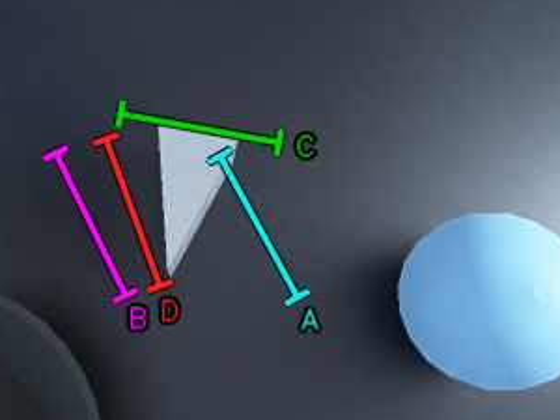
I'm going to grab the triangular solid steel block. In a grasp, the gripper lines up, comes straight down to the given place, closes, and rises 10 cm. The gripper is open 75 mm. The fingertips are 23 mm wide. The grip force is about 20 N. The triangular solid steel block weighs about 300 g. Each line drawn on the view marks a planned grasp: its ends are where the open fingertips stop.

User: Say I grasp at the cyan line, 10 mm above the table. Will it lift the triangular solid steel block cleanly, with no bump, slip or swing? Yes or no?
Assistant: No
